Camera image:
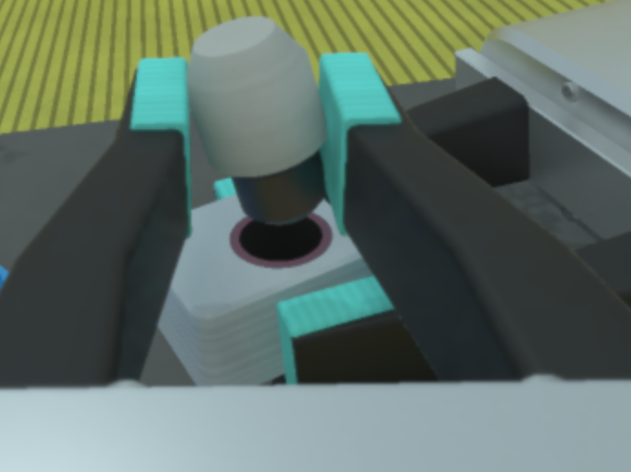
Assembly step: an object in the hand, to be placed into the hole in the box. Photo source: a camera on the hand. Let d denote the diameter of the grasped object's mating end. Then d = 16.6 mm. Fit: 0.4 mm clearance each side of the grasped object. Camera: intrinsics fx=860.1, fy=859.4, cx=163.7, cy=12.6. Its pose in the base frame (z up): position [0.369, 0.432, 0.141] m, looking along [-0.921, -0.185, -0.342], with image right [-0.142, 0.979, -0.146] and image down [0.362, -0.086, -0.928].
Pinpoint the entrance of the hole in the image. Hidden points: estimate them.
(280, 236)

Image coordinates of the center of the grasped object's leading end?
(288, 204)

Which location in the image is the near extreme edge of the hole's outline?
(282, 261)

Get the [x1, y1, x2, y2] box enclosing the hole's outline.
[239, 212, 322, 261]

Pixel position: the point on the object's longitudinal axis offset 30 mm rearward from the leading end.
(241, 61)

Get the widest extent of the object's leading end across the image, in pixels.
63 px

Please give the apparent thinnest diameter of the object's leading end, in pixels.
36 px

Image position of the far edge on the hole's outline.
(278, 212)

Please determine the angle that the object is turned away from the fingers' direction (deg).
90 deg

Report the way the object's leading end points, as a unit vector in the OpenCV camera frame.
[0.31, 0.89, 0.33]

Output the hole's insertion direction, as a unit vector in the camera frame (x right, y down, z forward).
[0.13, 0.93, 0.34]

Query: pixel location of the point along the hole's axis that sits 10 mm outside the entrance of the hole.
(276, 194)

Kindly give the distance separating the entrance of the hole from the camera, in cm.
18.6 cm

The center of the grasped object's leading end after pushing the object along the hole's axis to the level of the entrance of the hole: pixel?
(295, 284)

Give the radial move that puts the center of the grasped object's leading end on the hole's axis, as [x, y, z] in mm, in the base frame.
[-15.8, -3.2, -0.1]

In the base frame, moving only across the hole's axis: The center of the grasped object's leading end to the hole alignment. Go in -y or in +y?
-y

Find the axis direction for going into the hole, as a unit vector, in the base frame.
[0.01, -0.01, -1.00]

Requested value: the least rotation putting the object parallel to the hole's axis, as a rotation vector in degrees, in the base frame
[-10, -2, 0]

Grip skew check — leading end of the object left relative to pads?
No

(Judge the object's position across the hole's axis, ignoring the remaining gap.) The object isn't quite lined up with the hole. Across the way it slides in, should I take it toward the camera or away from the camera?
away

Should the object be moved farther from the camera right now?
Yes

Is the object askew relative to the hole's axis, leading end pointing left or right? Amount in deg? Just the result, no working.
Right, 10 deg

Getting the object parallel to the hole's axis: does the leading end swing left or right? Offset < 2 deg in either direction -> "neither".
Left

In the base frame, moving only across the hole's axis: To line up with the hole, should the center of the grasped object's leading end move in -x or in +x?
-x

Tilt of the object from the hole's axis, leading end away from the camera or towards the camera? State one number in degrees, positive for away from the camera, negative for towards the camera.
+1
